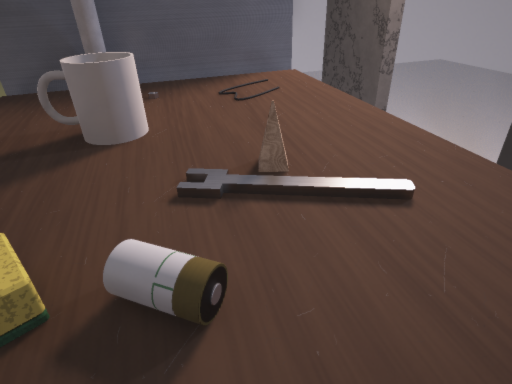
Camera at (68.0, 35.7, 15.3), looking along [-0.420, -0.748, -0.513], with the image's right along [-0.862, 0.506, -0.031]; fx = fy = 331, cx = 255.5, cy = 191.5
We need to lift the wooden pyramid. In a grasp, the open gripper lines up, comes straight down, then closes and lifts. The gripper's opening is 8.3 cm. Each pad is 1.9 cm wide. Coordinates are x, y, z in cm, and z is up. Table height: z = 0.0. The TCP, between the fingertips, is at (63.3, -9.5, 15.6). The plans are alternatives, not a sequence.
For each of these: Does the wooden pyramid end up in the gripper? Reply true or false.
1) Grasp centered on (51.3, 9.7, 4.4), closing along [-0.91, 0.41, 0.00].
true
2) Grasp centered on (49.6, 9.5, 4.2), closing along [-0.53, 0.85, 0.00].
false
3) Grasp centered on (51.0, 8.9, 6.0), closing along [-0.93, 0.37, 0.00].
true
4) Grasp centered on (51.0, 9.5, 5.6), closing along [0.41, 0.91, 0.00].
true
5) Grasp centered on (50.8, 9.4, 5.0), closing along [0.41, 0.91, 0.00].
true
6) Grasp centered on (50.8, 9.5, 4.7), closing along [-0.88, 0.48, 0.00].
true
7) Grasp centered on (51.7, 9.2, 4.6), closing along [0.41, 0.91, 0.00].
true
